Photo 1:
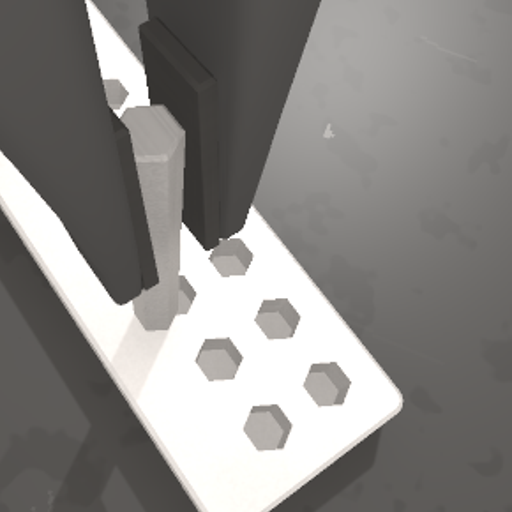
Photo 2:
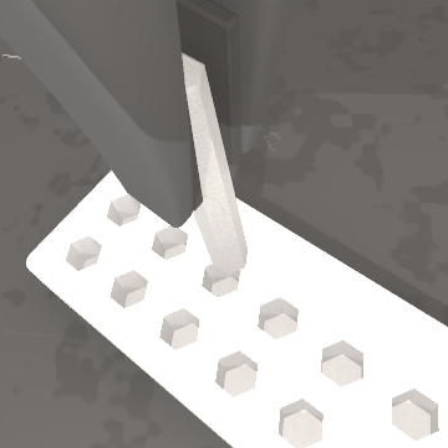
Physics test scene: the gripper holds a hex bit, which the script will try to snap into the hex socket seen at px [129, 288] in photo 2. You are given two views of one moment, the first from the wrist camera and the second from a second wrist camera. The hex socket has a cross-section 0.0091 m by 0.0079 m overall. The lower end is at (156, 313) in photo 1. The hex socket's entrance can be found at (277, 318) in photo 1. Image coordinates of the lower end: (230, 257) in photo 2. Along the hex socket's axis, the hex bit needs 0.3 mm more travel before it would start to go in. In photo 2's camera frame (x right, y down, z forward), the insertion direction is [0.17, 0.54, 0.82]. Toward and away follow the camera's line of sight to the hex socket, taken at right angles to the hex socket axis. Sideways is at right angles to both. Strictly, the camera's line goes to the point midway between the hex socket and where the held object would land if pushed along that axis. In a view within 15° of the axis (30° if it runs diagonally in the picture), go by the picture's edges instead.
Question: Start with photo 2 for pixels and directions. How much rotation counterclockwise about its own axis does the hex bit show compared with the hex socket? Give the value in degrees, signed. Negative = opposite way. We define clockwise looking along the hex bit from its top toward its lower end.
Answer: 0
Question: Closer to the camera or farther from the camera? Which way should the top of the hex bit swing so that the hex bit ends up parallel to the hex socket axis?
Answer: farther
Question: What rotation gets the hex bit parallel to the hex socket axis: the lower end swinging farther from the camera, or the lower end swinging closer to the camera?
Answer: closer
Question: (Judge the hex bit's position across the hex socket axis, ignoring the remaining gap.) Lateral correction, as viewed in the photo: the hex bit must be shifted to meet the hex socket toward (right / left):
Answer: Left
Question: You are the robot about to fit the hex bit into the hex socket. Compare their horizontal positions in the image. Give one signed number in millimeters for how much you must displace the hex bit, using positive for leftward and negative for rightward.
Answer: +22.6 mm
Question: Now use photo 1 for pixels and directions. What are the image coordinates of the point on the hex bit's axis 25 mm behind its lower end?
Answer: (153, 262)
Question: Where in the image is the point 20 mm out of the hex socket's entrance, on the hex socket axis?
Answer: (296, 287)
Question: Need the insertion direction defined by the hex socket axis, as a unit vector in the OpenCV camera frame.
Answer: [-0.02, 0.36, 0.93]
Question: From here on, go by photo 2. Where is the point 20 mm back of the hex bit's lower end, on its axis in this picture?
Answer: (218, 217)
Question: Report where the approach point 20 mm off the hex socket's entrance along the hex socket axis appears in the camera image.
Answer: (99, 249)
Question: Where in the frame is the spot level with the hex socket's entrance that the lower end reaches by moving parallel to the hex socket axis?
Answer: (230, 258)
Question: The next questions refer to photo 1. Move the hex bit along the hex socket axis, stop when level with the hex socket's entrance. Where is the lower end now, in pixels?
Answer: (156, 313)
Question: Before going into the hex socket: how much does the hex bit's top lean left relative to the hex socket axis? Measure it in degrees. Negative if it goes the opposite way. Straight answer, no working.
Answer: 1
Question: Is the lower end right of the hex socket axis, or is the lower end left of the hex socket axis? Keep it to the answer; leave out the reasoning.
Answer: left
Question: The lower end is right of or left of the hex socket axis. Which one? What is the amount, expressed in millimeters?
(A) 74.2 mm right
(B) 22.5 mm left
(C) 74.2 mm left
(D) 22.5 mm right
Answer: B
